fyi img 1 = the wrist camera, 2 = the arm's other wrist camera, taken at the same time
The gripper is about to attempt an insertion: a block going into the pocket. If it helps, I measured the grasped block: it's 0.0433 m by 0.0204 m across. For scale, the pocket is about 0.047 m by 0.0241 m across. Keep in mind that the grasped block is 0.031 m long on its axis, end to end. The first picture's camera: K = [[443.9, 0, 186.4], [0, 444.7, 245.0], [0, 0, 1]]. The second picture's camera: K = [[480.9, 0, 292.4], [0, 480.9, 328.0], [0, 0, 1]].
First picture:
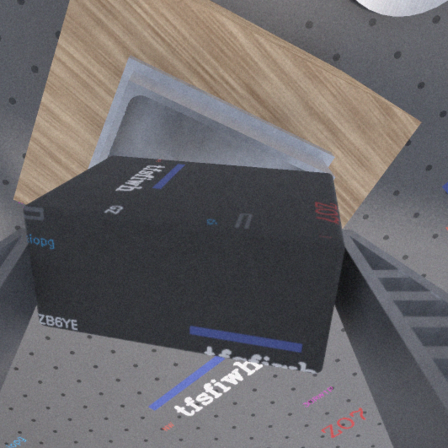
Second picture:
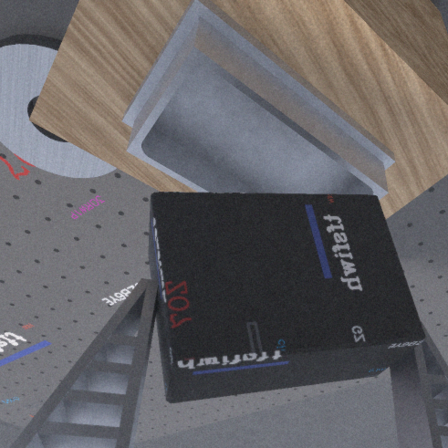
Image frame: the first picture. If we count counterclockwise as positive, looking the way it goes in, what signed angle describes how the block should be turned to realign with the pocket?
-25°
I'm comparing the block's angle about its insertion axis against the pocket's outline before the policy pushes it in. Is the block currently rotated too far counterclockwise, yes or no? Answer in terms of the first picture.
Yes.
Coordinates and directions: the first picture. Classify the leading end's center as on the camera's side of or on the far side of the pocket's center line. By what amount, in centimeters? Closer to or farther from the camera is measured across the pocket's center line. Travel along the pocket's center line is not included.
Camera's side, 0.04 cm
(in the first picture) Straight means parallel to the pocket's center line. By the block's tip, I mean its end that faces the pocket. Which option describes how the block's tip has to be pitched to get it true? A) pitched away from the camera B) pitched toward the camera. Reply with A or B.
B
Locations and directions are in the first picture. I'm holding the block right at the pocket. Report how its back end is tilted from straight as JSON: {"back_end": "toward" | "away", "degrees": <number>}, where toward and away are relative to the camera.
{"back_end": "toward", "degrees": 9}
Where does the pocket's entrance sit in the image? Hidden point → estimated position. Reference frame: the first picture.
[209, 184]
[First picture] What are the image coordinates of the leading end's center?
[213, 213]
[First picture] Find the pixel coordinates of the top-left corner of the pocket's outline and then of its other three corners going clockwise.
[133, 90], [325, 180], [271, 260], [95, 188]
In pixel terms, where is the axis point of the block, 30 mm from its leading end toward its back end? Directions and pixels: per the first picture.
[172, 286]
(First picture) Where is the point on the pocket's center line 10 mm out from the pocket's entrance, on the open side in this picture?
[212, 204]
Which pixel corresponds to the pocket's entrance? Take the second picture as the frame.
[263, 172]
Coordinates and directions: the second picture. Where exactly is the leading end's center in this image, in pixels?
[261, 224]
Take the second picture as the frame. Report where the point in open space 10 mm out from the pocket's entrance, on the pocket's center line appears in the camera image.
[262, 205]
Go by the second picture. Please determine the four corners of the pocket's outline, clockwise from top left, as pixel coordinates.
[197, 59], [378, 193], [308, 248], [136, 150]
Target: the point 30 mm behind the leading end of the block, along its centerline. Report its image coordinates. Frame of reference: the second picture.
[293, 365]
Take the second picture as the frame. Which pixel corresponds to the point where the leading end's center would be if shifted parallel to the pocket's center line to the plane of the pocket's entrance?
[263, 174]
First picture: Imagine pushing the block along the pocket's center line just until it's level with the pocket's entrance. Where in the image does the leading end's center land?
[209, 183]
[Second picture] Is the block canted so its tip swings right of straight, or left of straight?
Left
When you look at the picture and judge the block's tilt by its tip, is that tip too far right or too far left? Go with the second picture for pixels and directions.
The tip is too far left.
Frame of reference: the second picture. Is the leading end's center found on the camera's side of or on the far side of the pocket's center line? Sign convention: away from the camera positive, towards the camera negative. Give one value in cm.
0.04
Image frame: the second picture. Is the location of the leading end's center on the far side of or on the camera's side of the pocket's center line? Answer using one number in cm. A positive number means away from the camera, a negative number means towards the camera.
0.04
